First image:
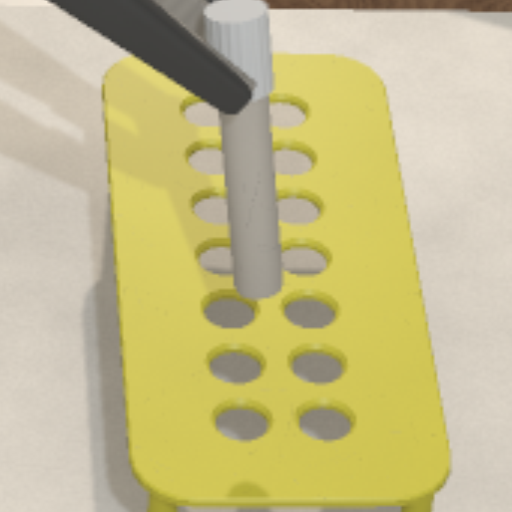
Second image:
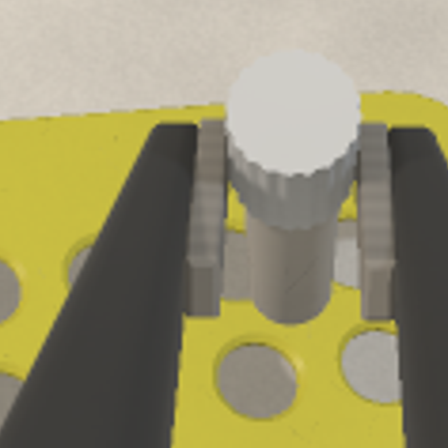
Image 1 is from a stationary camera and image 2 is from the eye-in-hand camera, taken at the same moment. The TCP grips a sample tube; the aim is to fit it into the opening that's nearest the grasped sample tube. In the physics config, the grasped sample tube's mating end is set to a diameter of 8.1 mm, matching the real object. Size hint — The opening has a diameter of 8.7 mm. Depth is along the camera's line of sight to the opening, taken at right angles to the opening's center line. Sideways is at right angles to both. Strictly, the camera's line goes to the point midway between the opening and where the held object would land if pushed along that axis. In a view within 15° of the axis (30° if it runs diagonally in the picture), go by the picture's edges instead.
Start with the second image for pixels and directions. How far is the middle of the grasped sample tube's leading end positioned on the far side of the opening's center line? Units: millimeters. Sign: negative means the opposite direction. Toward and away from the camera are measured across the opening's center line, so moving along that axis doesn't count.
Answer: 2
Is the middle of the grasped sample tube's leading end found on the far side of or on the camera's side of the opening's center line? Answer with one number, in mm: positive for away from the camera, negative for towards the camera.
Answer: 2
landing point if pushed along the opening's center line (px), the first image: [251, 365]
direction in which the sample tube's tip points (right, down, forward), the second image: [-0.03, 0.29, 0.96]
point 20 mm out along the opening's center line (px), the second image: [297, 298]
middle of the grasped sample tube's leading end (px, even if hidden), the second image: [290, 288]
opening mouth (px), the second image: [259, 376]
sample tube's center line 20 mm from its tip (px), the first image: [249, 178]
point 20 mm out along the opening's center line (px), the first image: [244, 270]
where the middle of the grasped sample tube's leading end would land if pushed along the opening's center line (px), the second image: [260, 353]
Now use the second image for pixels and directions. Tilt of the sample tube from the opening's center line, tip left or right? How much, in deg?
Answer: 6° right
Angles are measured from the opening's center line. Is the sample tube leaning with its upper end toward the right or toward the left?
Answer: Its upper end is leaning toward the left.
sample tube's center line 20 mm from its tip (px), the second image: [291, 228]
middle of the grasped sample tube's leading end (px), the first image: [259, 288]
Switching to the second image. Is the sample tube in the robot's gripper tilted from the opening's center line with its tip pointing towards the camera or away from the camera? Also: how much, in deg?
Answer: 13° away
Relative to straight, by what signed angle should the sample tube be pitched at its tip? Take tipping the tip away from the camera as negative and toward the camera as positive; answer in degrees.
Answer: +13°
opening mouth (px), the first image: [235, 363]
